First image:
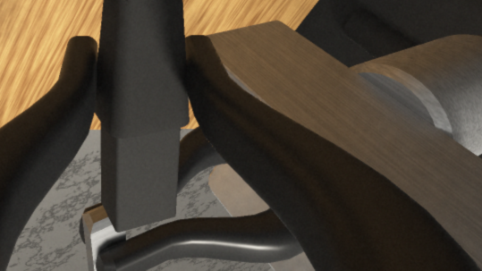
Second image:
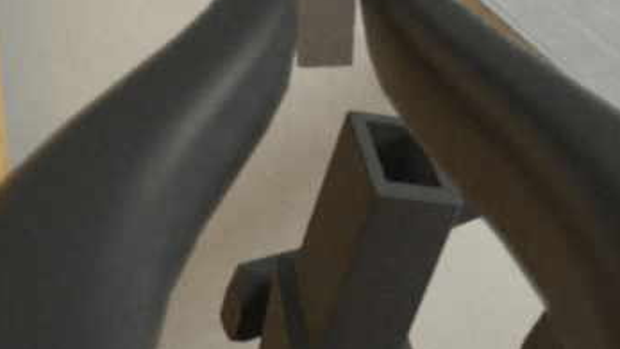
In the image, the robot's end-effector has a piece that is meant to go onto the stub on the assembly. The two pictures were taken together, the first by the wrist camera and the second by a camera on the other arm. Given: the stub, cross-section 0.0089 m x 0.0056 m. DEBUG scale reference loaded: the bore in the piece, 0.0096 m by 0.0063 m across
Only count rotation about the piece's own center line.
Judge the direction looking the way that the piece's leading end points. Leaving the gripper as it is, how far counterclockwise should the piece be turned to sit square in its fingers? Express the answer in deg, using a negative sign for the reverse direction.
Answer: -20.5

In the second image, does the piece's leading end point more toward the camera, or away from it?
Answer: Toward
